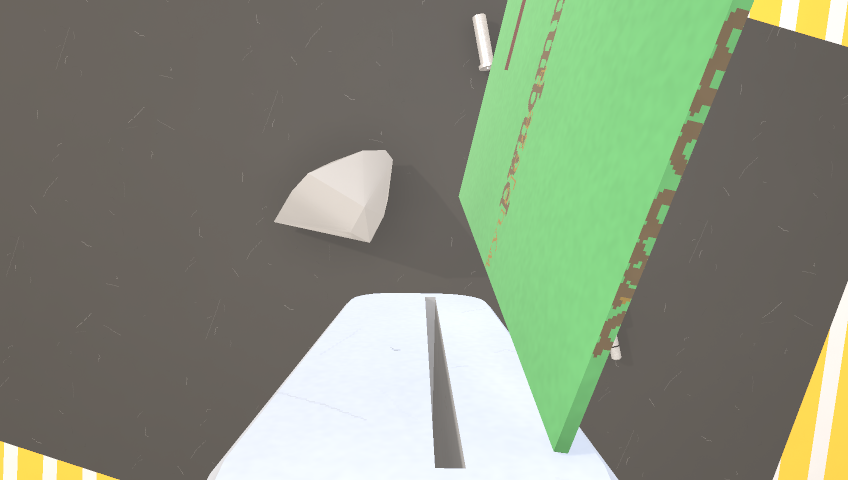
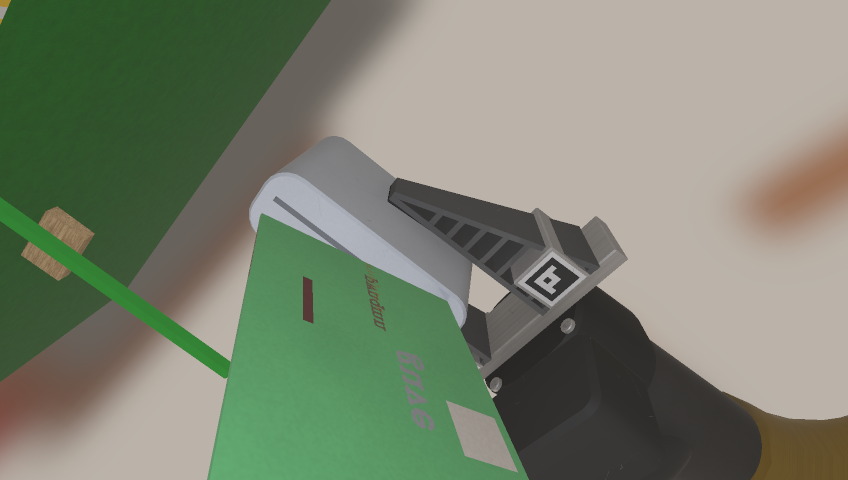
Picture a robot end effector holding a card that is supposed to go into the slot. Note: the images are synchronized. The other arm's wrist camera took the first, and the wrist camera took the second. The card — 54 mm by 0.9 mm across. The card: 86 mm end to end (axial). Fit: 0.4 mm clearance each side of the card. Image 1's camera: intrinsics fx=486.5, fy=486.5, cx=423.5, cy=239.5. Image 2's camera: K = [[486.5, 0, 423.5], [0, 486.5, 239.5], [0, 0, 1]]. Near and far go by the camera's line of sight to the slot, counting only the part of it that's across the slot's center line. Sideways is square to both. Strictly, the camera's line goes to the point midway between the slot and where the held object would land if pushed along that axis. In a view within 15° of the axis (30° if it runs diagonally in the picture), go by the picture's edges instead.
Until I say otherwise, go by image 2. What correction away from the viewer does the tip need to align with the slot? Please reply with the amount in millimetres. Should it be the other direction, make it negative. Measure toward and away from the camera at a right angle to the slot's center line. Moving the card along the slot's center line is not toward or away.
5.5

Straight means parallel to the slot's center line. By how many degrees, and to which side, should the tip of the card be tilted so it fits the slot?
19° to the right

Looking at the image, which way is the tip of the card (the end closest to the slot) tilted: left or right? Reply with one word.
left

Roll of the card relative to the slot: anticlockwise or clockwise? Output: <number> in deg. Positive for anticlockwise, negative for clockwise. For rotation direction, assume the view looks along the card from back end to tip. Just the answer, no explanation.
4

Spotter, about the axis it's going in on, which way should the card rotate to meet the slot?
Clockwise

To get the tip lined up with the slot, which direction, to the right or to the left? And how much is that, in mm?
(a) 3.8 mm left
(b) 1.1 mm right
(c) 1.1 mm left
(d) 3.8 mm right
c

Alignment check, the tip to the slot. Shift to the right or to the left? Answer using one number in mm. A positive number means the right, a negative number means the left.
-1.1
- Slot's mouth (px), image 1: (435, 339)
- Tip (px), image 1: (487, 266)
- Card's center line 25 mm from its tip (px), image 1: (556, 25)
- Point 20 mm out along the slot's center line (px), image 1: (438, 159)
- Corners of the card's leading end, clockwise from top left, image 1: (459, 200), (464, 201), (560, 438), (546, 436)
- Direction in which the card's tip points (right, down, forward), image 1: [-0.21, 0.91, 0.34]
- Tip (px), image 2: (362, 262)
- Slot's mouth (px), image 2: (357, 260)
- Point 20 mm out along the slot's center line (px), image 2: (335, 300)
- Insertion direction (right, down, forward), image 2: [0.14, -0.42, 0.89]
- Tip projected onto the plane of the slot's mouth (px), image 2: (370, 247)
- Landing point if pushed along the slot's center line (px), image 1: (485, 340)

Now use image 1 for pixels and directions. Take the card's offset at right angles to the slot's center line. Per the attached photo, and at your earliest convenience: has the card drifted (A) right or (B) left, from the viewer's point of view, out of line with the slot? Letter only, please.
A
